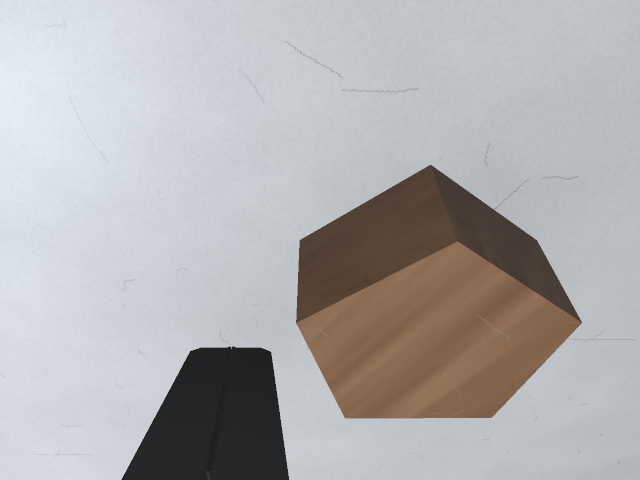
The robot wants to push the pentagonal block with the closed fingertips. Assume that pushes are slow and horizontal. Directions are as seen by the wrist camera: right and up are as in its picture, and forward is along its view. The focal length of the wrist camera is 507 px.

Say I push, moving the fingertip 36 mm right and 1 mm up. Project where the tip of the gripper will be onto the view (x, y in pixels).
(400, 349)

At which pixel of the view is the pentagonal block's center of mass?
(422, 307)

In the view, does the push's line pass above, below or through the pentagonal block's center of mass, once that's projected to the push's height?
Below it

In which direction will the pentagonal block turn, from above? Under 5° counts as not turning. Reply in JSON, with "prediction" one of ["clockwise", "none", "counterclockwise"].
{"prediction": "counterclockwise"}

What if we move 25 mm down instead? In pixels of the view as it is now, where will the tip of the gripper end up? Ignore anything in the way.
(232, 470)

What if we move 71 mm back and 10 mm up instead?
(69, 424)

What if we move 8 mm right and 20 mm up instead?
(268, 260)
